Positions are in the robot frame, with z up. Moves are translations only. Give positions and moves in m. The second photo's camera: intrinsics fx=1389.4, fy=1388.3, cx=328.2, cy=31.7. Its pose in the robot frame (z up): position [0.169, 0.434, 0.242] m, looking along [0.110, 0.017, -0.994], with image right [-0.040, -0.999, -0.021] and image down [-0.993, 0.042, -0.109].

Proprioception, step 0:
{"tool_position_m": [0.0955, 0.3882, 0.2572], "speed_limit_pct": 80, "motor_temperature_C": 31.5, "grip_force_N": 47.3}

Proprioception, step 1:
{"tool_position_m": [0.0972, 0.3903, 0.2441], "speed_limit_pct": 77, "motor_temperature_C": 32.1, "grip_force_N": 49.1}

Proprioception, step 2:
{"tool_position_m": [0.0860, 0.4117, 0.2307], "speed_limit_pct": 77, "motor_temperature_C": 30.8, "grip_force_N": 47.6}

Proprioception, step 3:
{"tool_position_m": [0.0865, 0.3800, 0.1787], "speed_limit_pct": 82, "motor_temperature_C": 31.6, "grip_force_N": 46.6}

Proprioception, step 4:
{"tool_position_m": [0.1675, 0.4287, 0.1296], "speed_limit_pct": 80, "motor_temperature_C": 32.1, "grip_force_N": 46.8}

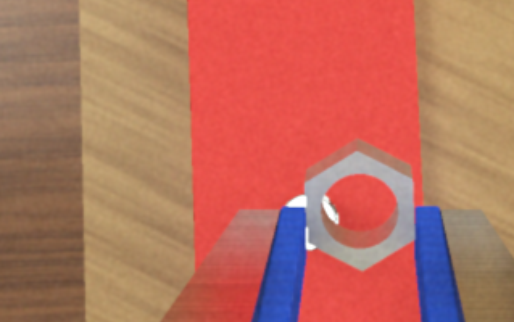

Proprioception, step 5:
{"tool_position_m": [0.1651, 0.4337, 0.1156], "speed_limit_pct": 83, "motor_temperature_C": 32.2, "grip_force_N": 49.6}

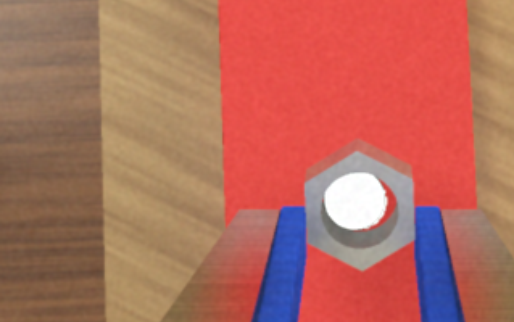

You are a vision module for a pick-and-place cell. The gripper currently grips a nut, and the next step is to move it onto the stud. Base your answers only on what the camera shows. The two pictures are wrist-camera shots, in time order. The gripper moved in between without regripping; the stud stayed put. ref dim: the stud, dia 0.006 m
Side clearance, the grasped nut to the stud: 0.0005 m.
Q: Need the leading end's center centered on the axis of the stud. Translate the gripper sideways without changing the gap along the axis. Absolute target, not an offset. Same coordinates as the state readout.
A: [0.1647, 0.4342, 0.1156]
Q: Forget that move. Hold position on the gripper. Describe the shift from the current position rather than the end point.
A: [0.0000, 0.0000, 0.0000]
